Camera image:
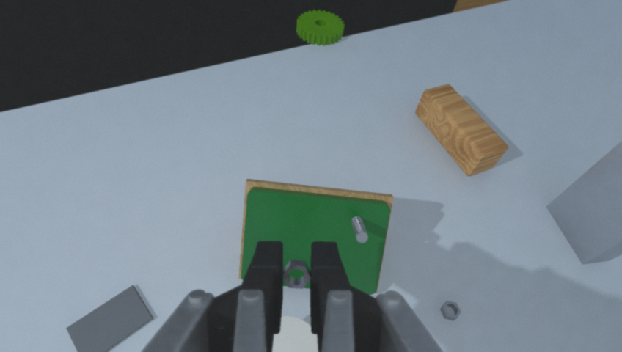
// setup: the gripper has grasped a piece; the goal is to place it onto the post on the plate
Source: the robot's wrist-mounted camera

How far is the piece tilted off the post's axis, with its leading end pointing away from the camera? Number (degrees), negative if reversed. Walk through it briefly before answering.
If it were straight, the piece would be seen about 28° from end-on
It's seen about 28° from end-on
Its tail end leans 28 - 28 = 0°
Answer: 0

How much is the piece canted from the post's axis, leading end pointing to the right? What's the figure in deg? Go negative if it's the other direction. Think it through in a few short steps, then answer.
Leading end at [296, 270]
10 mm back along its center line: [295, 283]
If it were straight, that would be at [295, 283]
The difference has a component of 0.0 px to the left
At about 2.7 px/mm, that's 0.0 / 2.7 = 0.0 mm
Its tail end leans asin(0.0 / 10) = 0° that way
Answer: 0

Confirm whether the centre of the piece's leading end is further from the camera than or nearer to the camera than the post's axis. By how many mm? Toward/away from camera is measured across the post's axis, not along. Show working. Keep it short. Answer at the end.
Leading end at [296, 270], post at [362, 237]
Gap along the axis ≈ 38.8 mm
Pushed straight on, it lands at [299, 232]
Its miss has a component of 13.5 px nearer to the camera
Scale that way ≈ 1.87 px/mm
Offset = 13.5 / 1.87 = 7.2 mm
Answer: 7.2 mm nearer

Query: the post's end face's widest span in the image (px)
12

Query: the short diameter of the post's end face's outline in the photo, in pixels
11

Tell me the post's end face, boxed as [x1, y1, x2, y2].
[356, 232, 368, 243]

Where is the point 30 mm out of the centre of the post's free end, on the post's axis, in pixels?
[372, 266]

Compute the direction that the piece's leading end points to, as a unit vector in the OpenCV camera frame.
[0.00, -0.24, 0.97]

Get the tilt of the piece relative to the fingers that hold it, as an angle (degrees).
2
